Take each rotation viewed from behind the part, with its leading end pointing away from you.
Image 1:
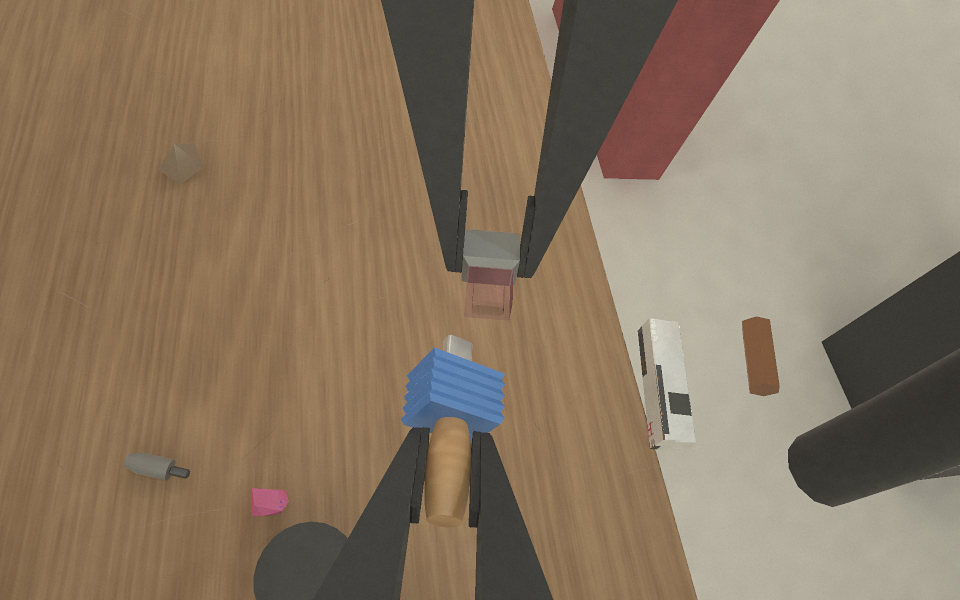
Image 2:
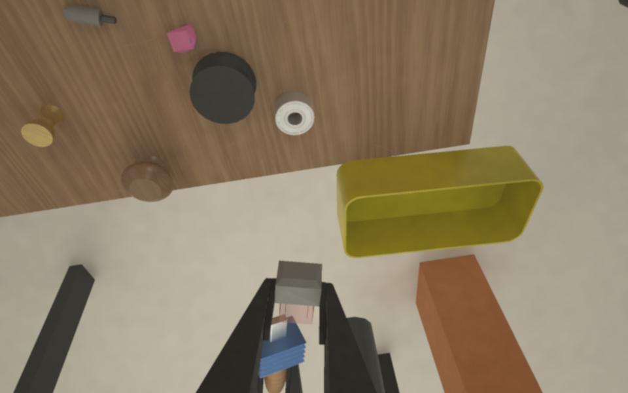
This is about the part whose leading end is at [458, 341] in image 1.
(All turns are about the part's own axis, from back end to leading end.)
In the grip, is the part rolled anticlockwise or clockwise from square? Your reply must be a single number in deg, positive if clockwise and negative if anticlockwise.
+27
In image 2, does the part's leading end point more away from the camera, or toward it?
Toward
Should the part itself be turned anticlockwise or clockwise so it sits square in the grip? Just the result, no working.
Anticlockwise
